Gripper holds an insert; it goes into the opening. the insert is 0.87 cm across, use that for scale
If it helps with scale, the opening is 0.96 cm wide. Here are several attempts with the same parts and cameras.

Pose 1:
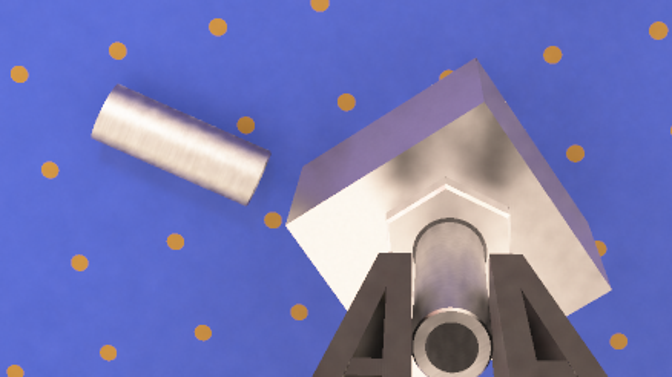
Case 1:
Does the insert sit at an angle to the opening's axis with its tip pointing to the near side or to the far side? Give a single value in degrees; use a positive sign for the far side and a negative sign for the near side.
+3.2
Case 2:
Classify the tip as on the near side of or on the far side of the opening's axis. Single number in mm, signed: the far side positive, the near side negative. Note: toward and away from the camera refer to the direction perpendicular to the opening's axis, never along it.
0
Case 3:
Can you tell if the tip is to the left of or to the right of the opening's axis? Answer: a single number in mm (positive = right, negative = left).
0
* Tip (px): (449, 254)
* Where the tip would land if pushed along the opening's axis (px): (449, 252)
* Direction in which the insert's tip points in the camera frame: [0.06, -0.13, 0.99]
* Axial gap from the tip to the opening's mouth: 1 mm

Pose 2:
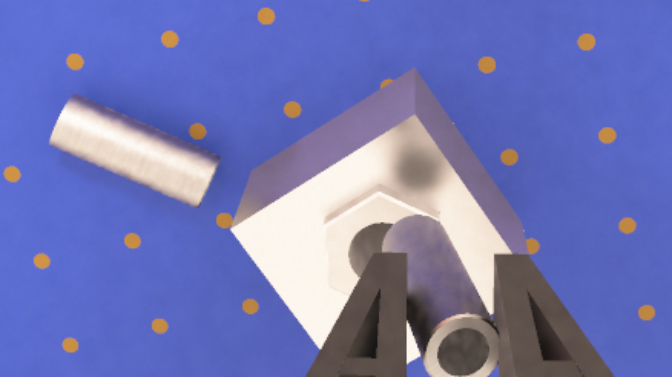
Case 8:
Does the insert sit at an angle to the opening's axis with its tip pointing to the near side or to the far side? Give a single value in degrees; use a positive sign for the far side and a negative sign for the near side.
+0.4
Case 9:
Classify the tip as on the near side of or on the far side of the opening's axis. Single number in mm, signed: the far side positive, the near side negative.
-6
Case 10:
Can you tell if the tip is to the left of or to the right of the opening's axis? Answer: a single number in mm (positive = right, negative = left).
+4
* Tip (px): (415, 246)
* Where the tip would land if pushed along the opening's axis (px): (415, 215)
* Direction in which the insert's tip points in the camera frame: [-0.16, -0.20, 0.97]
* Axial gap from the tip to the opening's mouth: 9 mm

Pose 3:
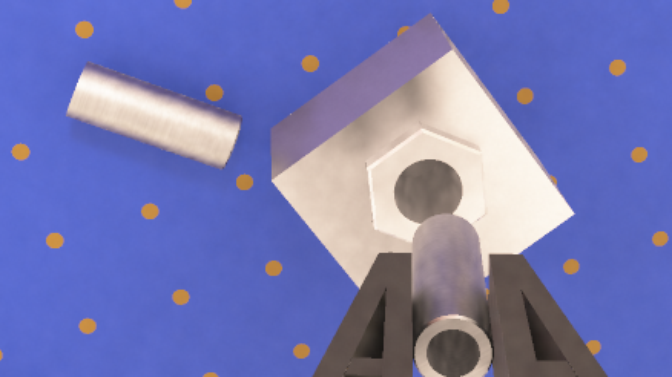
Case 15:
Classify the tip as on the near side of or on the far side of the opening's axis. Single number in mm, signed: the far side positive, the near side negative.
+2
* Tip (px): (446, 245)
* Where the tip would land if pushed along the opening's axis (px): (432, 206)
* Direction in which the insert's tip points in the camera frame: [0.04, -0.21, 0.98]
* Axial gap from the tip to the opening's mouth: 12 mm
